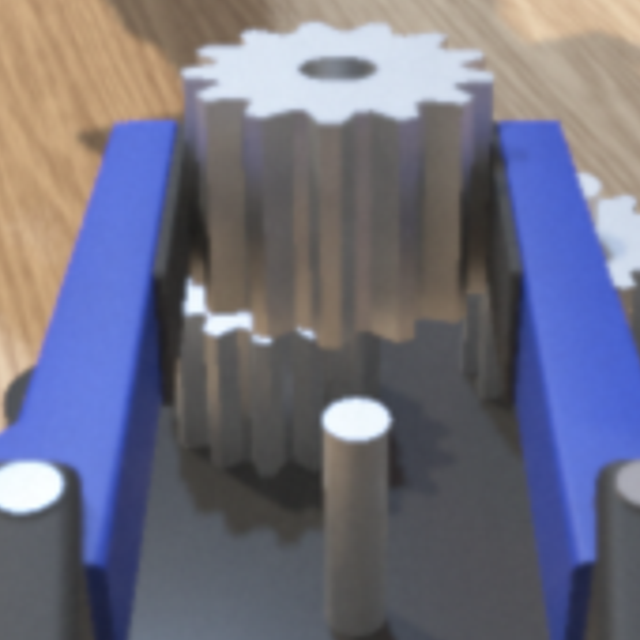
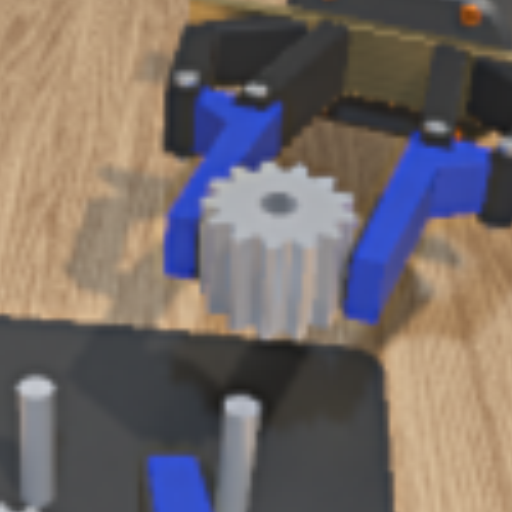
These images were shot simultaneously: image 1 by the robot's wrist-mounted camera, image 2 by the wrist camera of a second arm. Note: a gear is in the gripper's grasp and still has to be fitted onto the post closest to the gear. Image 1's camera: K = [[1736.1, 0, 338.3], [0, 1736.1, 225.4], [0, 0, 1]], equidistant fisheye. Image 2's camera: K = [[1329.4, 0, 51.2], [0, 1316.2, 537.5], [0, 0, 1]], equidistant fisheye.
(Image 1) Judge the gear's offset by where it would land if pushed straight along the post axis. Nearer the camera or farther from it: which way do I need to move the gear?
Farther from it.
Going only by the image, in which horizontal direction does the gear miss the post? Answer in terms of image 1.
Leftward
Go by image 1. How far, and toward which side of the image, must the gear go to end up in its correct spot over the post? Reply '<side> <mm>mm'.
right 1.6mm
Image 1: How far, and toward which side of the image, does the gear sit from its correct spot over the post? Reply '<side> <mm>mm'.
left 1.6mm
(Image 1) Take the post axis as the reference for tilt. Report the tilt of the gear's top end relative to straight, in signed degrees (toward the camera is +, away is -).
-6.9°
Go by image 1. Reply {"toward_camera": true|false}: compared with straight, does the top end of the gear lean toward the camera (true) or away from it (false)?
{"toward_camera": false}
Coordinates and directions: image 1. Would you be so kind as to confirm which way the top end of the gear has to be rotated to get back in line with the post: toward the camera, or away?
Toward
